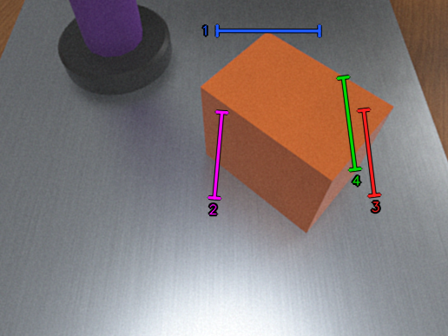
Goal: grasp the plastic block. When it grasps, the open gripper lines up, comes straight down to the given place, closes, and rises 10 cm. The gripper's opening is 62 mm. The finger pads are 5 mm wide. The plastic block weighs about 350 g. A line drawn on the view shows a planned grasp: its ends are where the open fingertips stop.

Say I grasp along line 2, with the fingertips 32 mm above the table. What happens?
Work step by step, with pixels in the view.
Open fingertips: [214, 197] and [221, 112]
Way in: a finger hits the plastic block at [222, 69].
Answer: A finger hits the plastic block on the way in.
